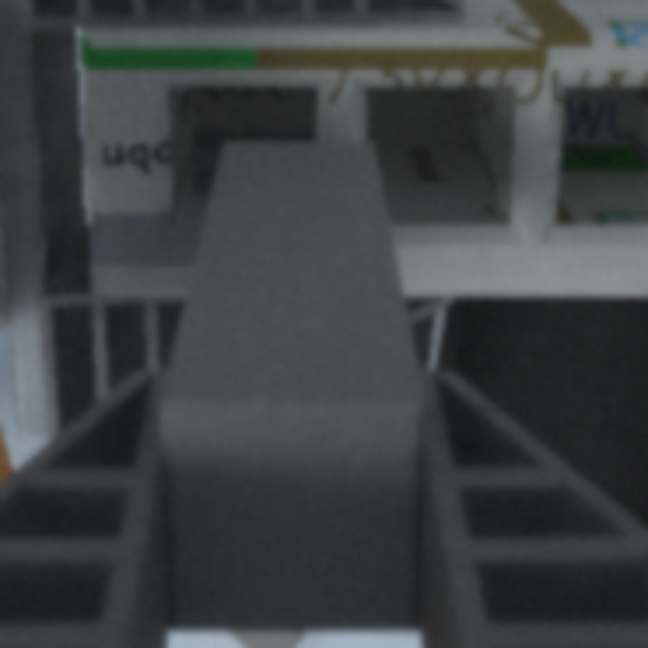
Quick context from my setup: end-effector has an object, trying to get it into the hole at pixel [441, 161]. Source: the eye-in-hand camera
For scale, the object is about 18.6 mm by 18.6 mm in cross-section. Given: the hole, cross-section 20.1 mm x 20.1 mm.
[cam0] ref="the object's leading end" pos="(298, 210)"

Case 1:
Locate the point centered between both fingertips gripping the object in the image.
(294, 425)
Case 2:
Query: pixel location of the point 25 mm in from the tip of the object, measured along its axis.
(297, 288)
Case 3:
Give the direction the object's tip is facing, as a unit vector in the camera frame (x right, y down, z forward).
[0.01, -0.23, 0.97]
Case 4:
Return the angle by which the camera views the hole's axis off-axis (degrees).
20.0
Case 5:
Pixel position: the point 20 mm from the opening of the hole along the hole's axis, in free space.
(461, 217)
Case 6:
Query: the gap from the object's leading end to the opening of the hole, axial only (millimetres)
9
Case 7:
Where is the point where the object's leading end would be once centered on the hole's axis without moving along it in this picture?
(448, 183)
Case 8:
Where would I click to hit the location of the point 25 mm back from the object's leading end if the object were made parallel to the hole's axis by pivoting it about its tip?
(298, 295)
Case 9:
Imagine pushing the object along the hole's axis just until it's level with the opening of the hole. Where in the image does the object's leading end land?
(298, 187)
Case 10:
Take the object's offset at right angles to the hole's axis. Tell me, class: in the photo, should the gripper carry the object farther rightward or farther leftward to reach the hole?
It should carry it farther rightward.
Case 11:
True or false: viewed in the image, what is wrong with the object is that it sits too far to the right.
False
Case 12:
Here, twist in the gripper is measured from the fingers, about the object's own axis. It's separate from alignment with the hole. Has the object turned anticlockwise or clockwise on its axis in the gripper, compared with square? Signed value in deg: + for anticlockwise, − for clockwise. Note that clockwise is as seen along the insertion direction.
0.0
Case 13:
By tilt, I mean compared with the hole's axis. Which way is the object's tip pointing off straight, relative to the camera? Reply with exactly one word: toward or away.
away
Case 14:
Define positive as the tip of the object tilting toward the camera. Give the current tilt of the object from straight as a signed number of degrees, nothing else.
-1.9
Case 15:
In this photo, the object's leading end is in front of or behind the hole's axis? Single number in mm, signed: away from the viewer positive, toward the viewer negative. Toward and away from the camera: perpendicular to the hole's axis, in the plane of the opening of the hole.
0
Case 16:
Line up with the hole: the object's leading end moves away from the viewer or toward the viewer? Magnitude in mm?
0 mm
